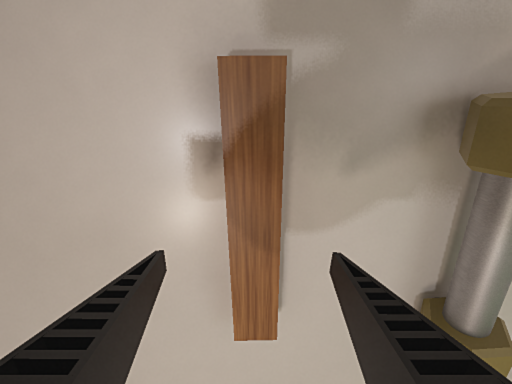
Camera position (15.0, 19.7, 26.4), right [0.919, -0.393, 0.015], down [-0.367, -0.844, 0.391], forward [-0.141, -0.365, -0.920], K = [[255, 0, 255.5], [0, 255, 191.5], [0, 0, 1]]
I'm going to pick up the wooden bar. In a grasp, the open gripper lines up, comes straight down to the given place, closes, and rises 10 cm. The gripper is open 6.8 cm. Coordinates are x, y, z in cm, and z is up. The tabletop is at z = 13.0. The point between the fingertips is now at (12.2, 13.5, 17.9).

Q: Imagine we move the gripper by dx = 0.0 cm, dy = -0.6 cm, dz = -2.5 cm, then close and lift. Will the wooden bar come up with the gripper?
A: No

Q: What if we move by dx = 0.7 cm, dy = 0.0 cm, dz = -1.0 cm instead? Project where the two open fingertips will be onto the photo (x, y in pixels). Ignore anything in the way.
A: (187, 240) and (340, 242)
